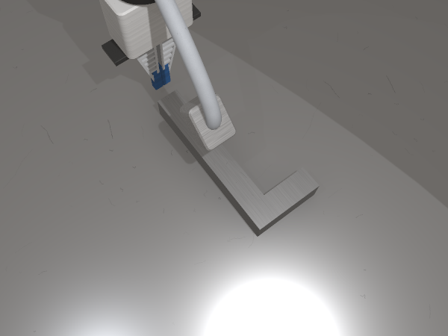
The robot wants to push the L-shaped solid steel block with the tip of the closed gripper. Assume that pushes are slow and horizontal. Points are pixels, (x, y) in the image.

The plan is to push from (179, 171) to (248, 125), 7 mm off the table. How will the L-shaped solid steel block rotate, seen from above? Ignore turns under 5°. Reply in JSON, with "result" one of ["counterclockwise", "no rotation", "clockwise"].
{"result": "clockwise"}

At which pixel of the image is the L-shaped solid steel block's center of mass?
(231, 168)
